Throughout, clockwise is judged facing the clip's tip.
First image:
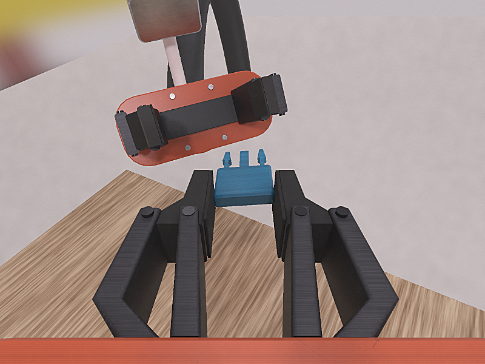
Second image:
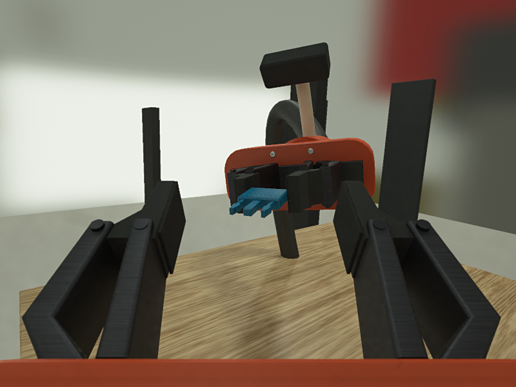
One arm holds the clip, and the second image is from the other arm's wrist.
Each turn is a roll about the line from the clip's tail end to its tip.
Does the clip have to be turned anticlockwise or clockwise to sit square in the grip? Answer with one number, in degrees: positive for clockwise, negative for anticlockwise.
-5

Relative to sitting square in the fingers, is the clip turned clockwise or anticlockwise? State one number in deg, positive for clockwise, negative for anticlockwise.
5
